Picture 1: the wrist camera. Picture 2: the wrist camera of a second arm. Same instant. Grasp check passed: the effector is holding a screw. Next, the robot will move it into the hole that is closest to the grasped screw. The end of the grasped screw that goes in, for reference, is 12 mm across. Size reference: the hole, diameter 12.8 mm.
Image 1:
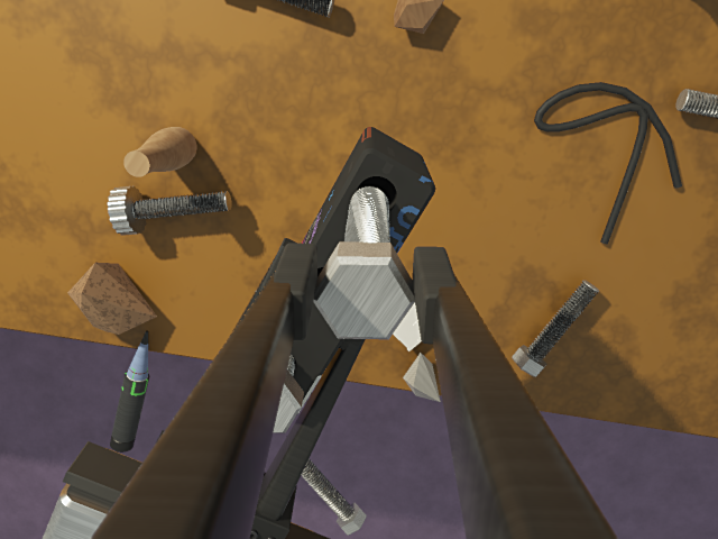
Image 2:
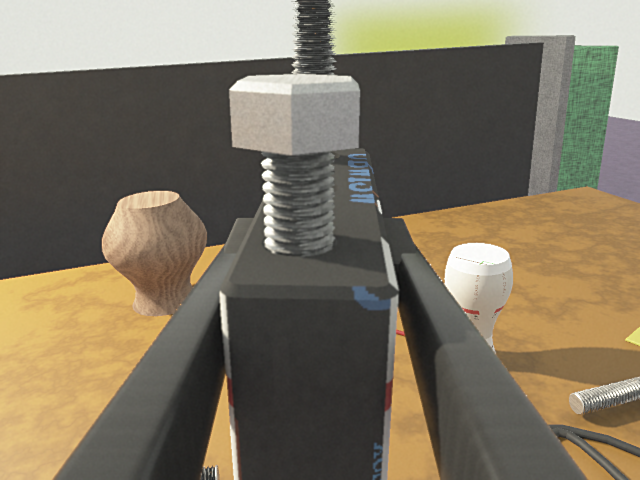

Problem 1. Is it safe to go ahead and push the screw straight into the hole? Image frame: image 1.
No. Swing the screw's tail end 2.3° toward the top of the picture, pivoting on its tip. Move the screw 2.1 mm to the right and 1.9 mm toward the top of the picture. Then guide it straight in.
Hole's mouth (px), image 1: [376, 196]
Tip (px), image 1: [369, 204]
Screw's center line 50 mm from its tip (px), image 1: [365, 269]
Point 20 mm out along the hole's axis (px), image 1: [376, 214]
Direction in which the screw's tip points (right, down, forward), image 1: [0.03, -0.40, 0.92]
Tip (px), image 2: [313, 148]
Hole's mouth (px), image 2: [317, 155]
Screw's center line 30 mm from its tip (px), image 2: [313, 34]
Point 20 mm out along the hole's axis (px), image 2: [317, 83]
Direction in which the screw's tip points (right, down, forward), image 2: [0.00, 0.92, 0.40]
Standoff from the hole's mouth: 2.5 mm
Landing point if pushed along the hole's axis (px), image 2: [313, 157]
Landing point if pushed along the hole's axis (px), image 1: [369, 202]
